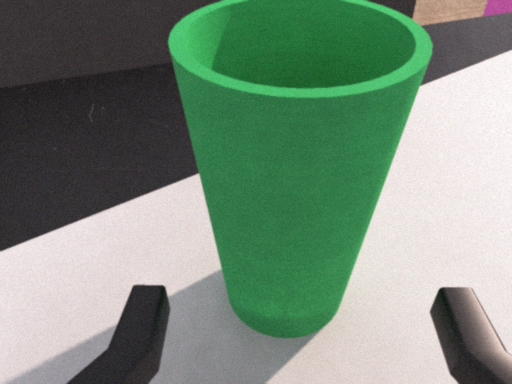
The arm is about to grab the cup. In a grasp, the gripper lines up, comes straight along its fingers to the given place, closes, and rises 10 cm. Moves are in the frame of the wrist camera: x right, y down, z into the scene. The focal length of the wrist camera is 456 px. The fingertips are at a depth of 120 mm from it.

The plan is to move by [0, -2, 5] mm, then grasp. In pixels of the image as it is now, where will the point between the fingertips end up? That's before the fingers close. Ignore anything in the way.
[297, 289]

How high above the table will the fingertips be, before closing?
35 mm

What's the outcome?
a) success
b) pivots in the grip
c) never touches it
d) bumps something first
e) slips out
c
